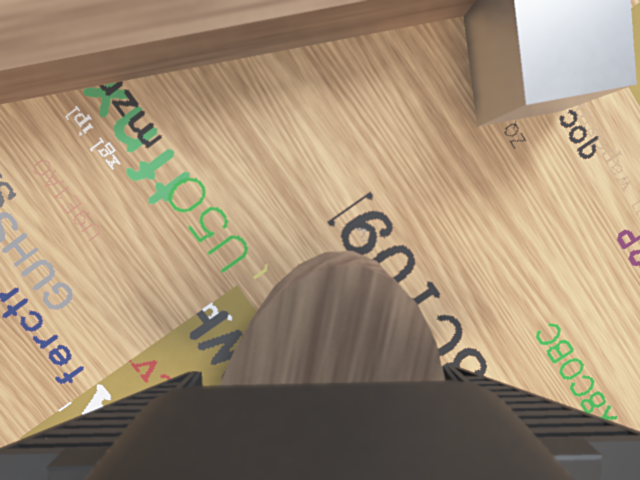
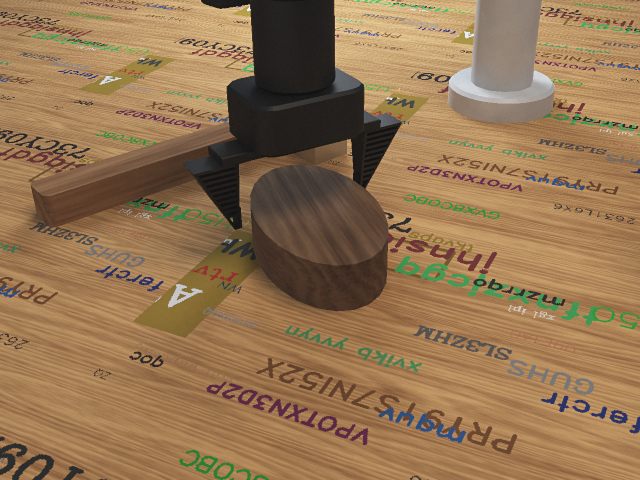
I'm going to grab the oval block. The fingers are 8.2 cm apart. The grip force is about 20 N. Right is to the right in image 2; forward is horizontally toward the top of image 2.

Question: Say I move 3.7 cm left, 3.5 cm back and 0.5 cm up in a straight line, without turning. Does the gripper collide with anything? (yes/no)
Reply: yes
